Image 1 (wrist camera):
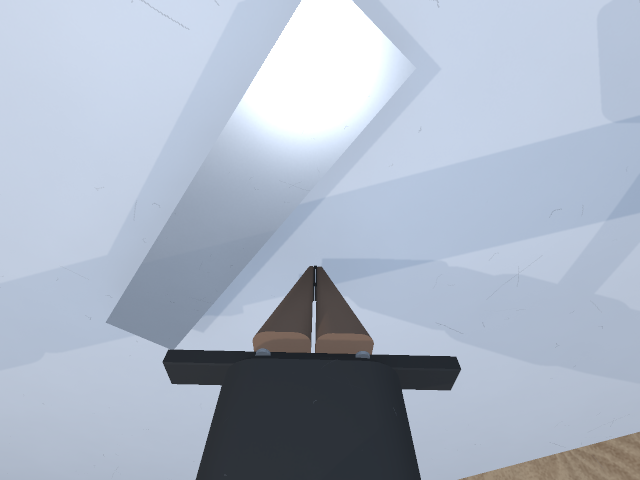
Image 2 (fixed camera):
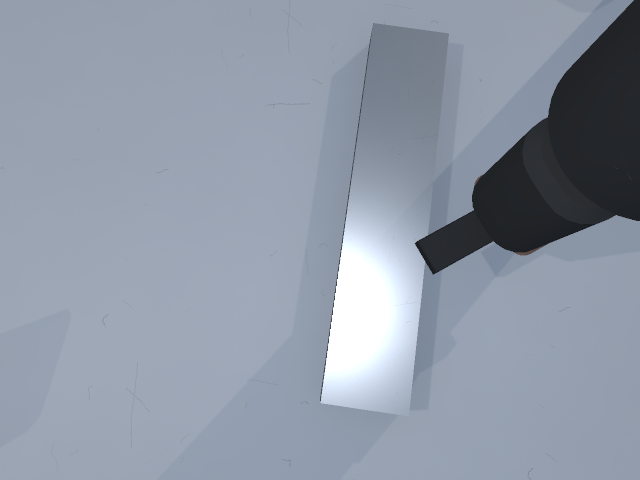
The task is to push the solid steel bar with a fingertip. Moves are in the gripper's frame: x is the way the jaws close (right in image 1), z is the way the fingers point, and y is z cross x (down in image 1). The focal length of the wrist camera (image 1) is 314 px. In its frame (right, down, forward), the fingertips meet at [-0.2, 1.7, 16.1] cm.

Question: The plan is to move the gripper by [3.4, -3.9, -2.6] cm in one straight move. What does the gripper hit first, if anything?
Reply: Nothing

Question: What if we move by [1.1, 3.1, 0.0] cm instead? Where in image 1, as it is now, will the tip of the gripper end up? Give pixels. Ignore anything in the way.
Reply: [334, 314]

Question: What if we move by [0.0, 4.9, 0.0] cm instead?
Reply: [313, 334]

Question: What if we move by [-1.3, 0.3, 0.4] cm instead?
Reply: [290, 271]

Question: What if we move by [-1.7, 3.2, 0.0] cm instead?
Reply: [284, 314]

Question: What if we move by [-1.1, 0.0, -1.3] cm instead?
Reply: [291, 290]

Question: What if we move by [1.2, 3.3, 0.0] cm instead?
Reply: [335, 316]
